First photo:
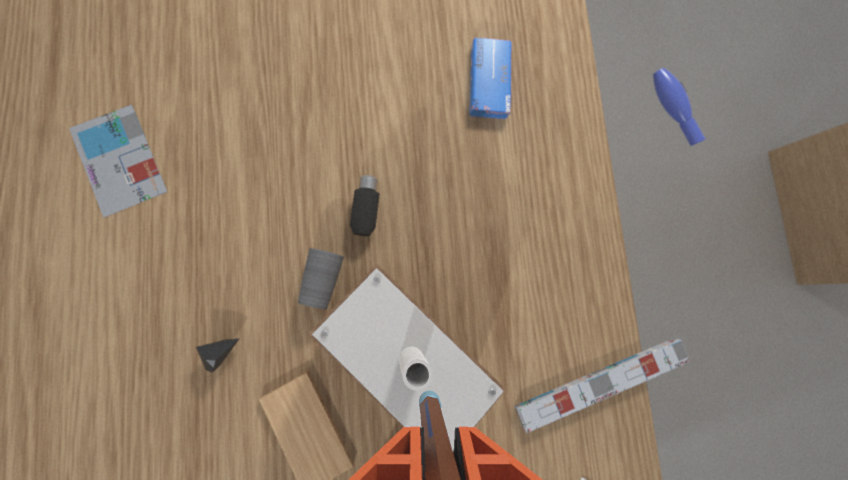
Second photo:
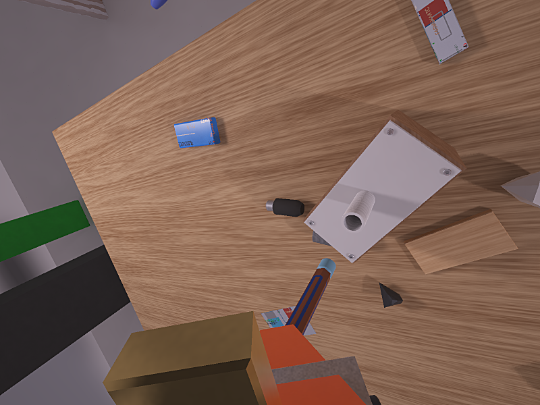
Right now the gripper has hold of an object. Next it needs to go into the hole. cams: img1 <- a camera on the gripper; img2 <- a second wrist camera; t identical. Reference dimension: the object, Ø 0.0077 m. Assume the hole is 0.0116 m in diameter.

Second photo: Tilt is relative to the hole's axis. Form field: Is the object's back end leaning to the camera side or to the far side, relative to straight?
The back end leans 4° to the far side.
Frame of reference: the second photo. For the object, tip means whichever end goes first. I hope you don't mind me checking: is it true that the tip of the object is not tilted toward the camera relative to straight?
No
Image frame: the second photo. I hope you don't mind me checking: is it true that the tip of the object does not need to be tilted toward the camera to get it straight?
Yes
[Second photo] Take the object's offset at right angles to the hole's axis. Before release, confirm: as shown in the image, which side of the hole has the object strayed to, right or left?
Left
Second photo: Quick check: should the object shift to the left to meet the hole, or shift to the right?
It should shift to the right.
